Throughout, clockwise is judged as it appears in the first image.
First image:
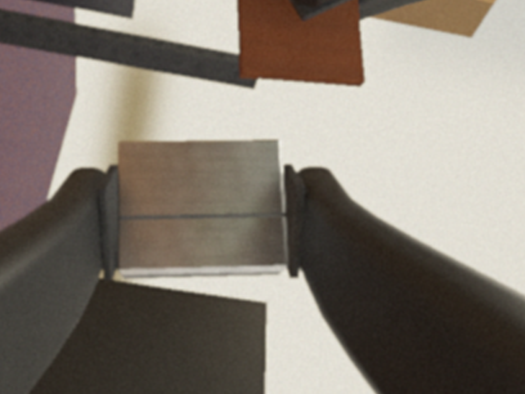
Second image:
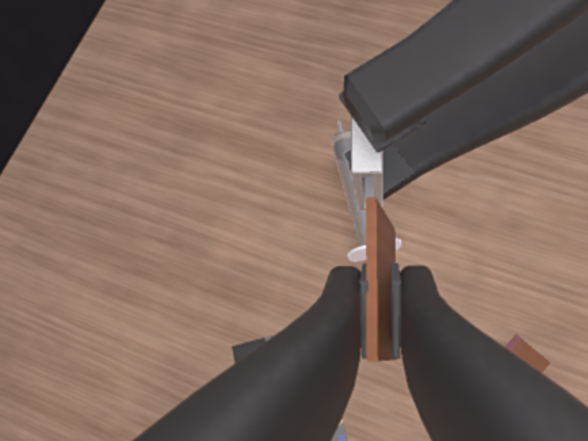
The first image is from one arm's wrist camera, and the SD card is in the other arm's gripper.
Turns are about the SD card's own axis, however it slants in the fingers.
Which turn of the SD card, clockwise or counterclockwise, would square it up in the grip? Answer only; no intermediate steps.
Counterclockwise
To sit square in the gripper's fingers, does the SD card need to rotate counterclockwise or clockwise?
Counterclockwise
